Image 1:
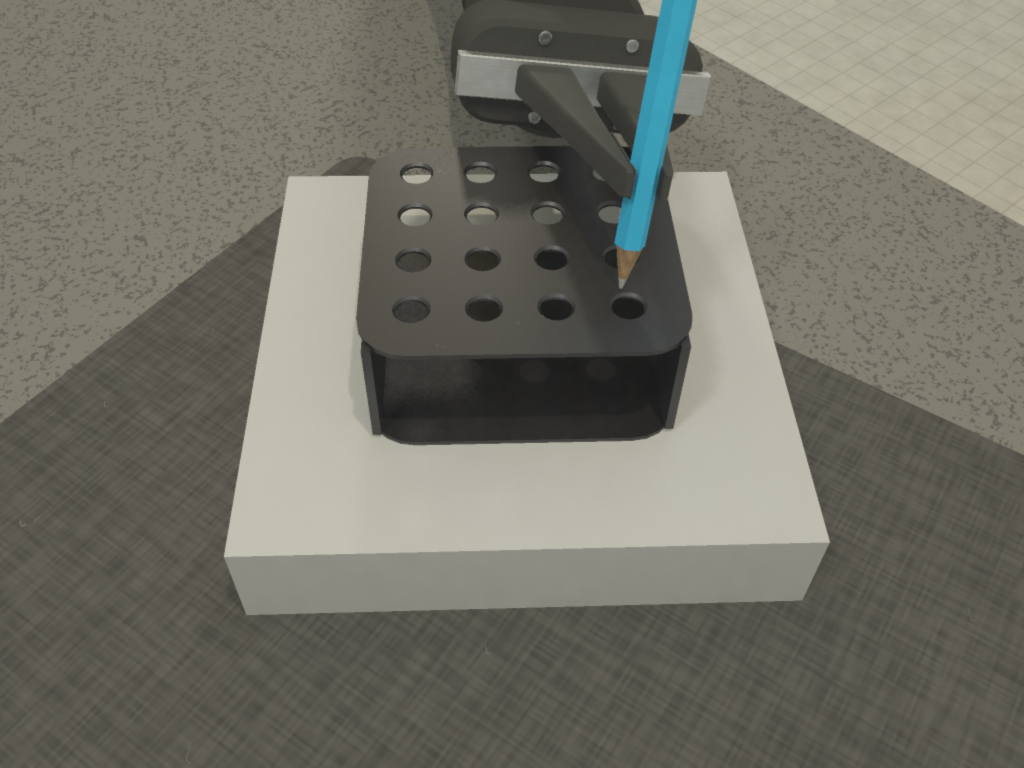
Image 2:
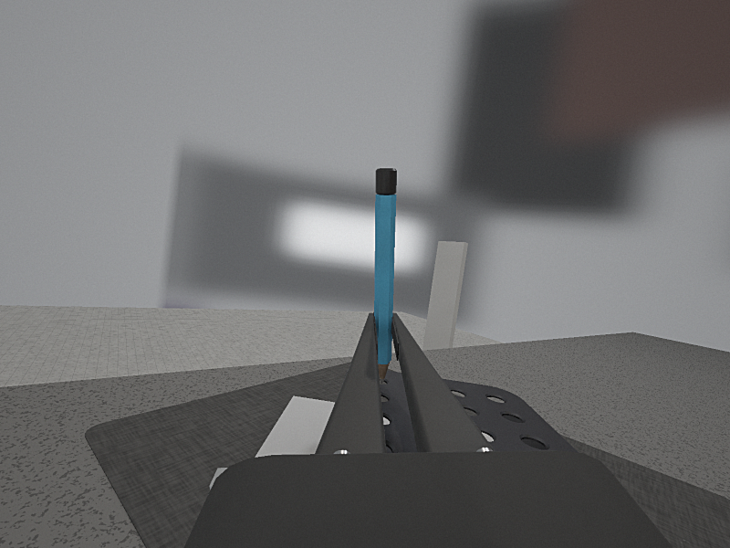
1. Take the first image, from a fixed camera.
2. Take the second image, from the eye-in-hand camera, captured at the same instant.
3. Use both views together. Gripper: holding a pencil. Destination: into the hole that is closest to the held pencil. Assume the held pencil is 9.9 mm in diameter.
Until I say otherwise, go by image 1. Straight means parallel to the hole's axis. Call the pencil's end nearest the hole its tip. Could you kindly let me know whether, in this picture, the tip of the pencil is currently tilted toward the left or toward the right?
The tip is tilted toward the left.
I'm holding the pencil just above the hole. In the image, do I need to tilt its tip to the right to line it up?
Yes
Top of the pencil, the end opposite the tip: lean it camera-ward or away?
Camera-ward
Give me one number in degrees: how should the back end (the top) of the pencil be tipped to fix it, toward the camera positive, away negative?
+18°
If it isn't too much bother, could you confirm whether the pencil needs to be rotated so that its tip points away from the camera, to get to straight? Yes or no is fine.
Yes
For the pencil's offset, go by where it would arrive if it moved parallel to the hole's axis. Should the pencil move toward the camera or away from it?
toward
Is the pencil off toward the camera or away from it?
away
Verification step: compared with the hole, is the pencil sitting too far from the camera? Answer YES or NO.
YES
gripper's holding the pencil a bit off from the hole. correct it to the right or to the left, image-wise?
to the right
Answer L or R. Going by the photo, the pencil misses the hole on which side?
L
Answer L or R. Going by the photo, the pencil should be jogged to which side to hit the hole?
R
